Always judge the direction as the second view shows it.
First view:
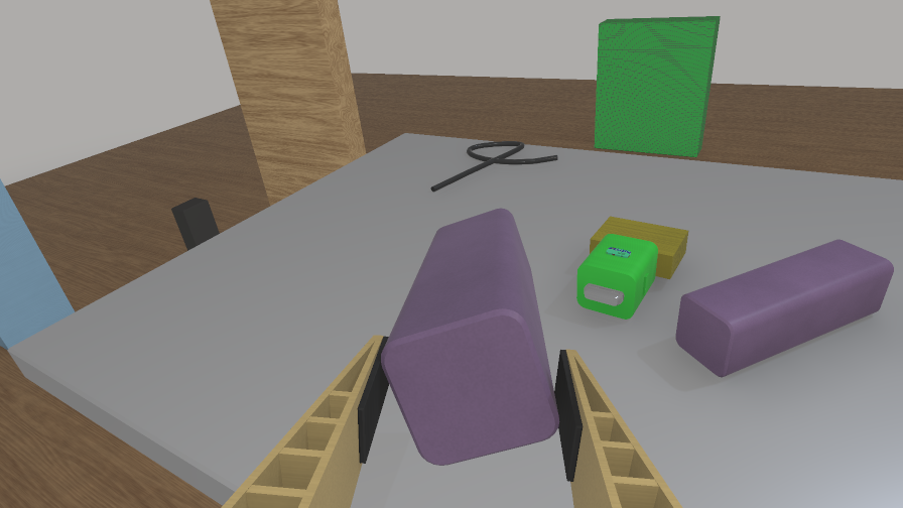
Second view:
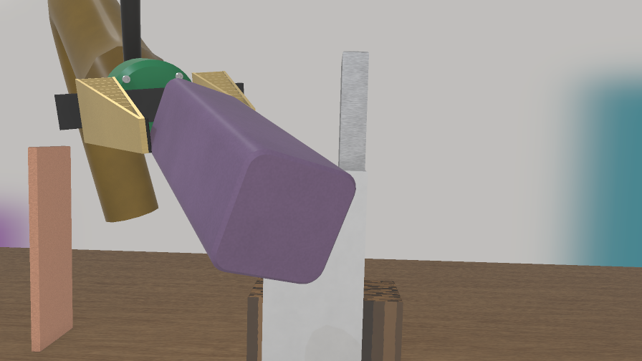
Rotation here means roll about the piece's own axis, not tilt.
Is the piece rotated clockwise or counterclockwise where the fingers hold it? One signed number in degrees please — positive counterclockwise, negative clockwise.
-22.6
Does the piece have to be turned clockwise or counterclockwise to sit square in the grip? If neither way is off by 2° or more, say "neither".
Counterclockwise
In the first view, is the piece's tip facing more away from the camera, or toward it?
Away
